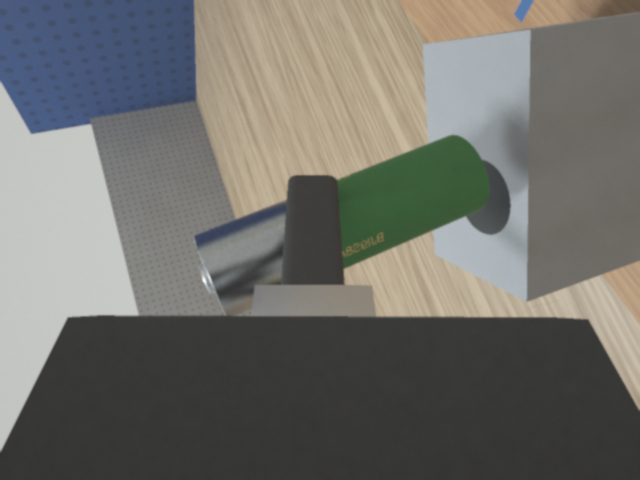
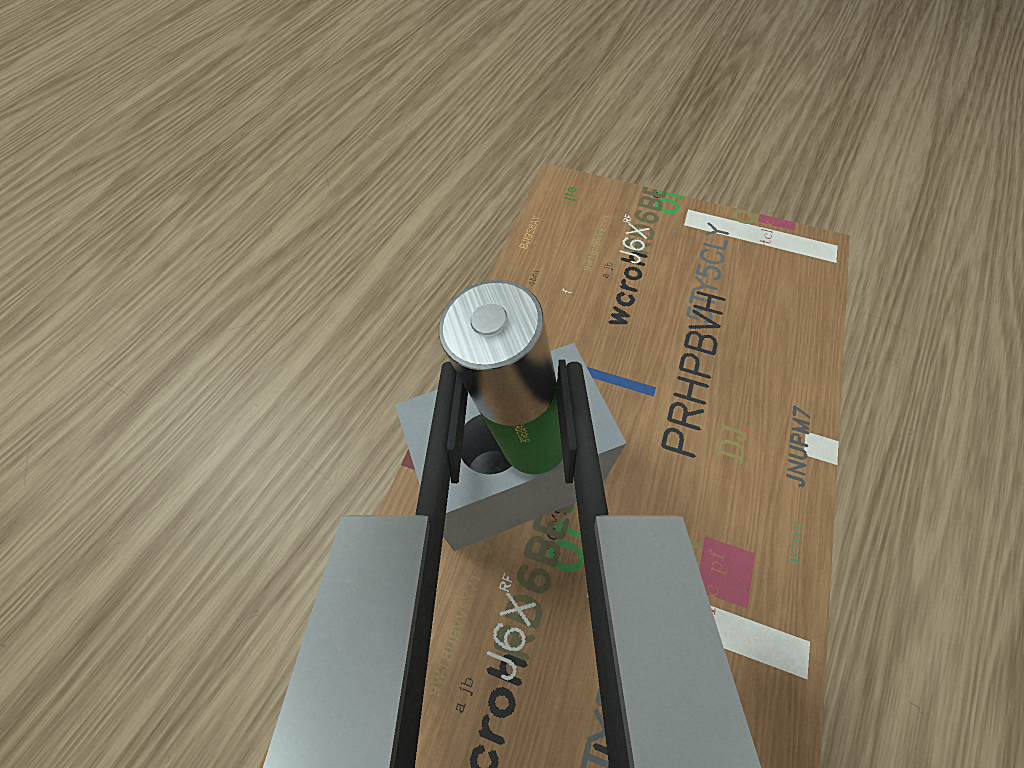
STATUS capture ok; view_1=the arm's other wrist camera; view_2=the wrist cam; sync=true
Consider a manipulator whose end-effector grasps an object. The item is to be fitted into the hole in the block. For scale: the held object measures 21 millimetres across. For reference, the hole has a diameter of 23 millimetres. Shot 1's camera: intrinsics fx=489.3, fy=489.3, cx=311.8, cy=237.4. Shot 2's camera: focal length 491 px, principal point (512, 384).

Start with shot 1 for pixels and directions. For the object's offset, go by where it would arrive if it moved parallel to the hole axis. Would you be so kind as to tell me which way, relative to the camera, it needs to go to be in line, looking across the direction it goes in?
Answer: Away from the camera
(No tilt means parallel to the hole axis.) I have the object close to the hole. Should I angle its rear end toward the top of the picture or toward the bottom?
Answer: Top
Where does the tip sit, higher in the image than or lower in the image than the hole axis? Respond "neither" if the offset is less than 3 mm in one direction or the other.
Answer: Higher
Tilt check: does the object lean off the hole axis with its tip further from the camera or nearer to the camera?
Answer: Nearer
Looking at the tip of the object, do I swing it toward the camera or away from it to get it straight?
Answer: Away
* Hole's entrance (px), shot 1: (482, 197)
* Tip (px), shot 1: (464, 173)
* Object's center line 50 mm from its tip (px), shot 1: (288, 245)
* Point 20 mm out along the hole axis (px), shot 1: (425, 213)
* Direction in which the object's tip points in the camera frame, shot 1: [0.91, -0.38, 0.19]
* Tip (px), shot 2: (535, 442)
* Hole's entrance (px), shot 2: (490, 442)
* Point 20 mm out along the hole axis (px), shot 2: (487, 420)
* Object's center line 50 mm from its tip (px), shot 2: (507, 369)
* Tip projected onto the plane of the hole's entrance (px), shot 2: (533, 457)
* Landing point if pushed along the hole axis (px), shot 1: (508, 161)
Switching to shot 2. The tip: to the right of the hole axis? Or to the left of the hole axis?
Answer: Right
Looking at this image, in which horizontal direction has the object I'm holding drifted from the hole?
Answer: To the right.
